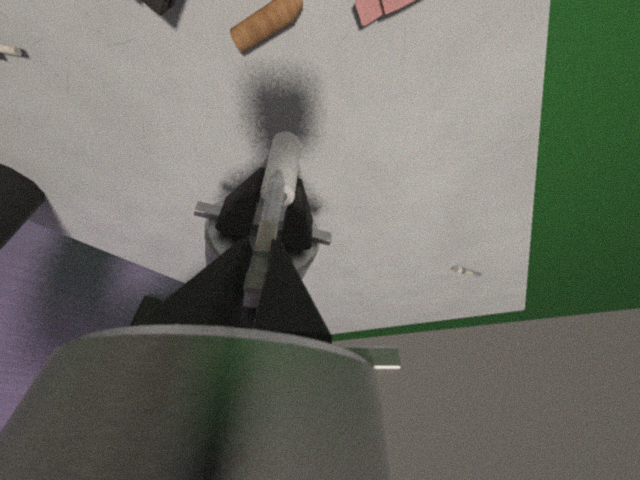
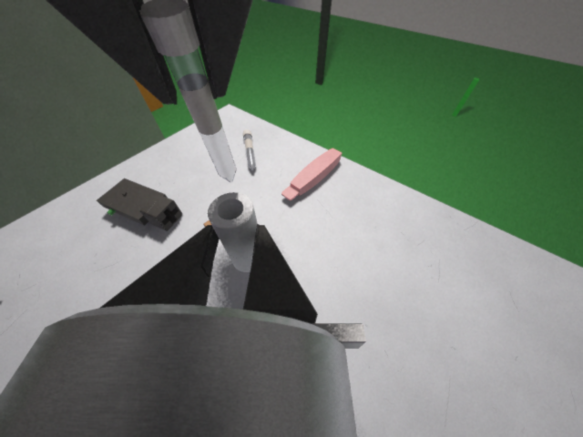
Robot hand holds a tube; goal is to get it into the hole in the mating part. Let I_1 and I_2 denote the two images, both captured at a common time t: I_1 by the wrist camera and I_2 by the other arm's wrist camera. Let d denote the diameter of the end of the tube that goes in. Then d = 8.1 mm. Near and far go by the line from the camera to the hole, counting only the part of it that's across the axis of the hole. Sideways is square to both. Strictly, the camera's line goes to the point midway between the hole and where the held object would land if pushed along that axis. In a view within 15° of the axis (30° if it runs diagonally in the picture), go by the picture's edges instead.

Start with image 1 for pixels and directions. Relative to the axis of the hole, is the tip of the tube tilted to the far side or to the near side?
Near side
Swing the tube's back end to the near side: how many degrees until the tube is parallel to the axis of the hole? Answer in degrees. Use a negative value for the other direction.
7
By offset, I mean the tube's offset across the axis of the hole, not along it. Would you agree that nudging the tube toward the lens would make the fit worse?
Yes
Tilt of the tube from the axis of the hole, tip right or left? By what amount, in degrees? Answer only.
0 deg
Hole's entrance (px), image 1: [277, 195]
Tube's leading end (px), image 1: [278, 174]
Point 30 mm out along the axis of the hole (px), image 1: [269, 240]
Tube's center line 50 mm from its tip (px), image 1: [260, 267]
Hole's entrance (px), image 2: [230, 208]
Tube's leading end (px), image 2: [230, 180]
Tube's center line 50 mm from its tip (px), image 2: [183, 59]
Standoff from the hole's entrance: 0.3 mm
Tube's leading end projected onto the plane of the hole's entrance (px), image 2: [231, 181]
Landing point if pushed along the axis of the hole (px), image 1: [278, 174]
